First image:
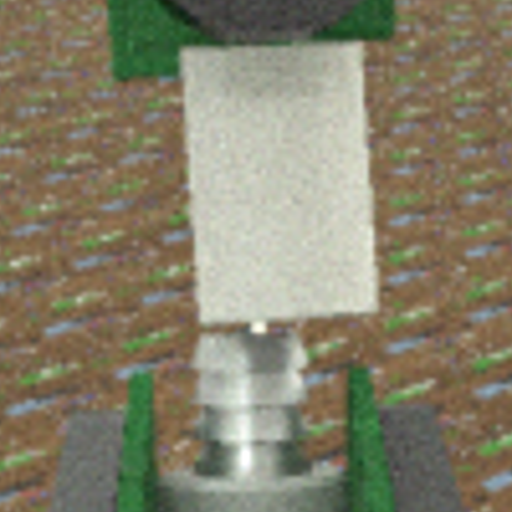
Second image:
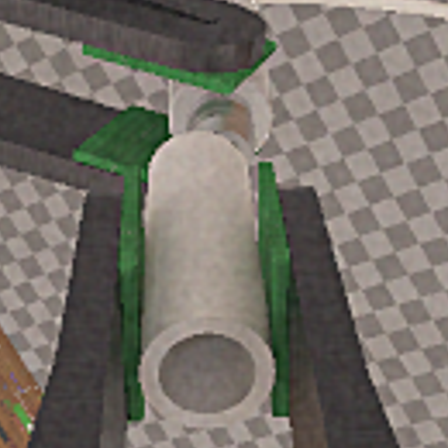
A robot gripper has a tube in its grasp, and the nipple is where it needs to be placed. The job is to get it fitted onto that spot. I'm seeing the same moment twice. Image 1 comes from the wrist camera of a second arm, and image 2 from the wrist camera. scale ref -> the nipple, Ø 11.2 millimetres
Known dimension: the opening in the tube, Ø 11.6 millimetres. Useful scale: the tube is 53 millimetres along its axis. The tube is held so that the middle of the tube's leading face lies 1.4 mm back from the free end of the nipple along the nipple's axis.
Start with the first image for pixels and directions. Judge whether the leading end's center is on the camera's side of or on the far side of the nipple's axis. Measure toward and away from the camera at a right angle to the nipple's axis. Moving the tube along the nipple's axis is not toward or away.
camera's side

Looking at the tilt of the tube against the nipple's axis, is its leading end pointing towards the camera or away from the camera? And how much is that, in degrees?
0°

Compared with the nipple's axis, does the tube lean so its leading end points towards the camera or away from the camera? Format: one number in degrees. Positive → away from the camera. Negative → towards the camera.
0
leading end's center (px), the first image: (288, 318)
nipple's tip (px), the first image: (249, 334)
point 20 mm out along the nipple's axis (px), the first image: (244, 115)
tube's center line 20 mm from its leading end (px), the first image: (274, 96)
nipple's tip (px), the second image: (222, 154)
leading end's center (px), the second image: (198, 176)
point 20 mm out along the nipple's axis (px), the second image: (226, 219)
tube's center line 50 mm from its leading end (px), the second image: (206, 360)
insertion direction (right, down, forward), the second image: [-0.03, -0.46, 0.89]
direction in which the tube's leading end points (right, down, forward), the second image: [-0.04, -0.42, 0.91]
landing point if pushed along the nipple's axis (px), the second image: (198, 172)
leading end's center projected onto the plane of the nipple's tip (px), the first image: (289, 334)

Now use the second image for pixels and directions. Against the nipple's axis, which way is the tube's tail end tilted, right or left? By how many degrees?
right, 1°
